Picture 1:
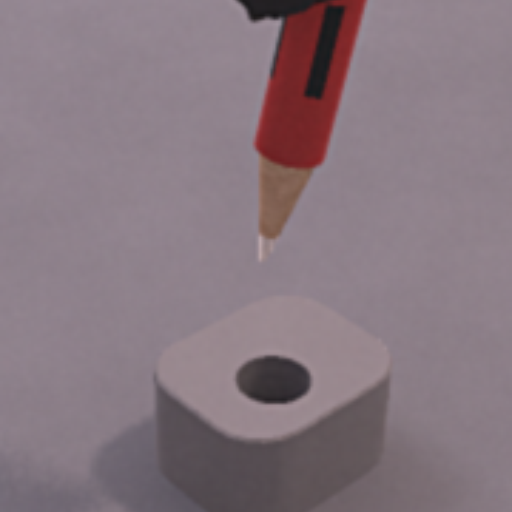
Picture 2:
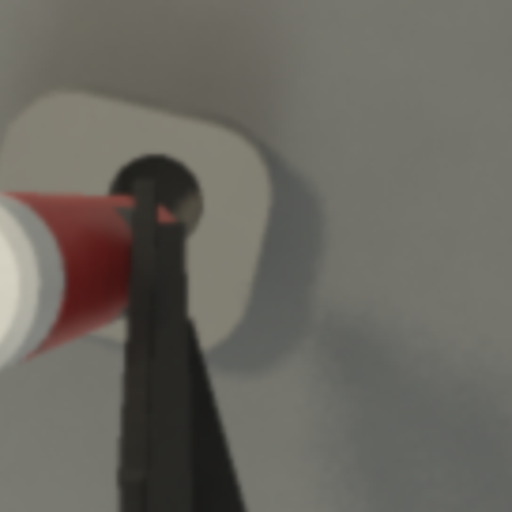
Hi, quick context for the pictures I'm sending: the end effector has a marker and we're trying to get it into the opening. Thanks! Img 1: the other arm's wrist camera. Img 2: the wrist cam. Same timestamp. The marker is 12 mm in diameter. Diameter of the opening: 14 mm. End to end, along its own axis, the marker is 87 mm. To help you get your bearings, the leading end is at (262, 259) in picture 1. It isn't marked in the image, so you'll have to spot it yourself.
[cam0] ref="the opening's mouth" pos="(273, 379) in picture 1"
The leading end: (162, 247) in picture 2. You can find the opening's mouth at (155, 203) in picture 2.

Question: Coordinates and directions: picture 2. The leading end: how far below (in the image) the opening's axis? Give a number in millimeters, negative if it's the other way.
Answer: +1.8
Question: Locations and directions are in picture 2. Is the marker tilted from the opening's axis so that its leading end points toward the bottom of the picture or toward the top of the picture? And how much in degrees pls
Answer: 8° down
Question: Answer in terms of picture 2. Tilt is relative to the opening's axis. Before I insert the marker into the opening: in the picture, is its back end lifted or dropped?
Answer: Lifted
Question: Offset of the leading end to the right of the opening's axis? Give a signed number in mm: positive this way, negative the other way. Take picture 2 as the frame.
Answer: +2.5
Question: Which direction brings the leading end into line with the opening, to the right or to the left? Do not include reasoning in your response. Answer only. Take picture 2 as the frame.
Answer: left
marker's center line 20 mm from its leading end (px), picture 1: (287, 159)
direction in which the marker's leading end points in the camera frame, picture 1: [-0.20, 0.83, 0.52]
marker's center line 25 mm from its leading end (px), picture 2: (125, 254)
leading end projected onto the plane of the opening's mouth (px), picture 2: (171, 215)
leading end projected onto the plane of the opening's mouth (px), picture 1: (257, 382)
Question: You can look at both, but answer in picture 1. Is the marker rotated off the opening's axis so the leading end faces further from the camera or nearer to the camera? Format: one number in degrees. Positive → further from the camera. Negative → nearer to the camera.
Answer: -1
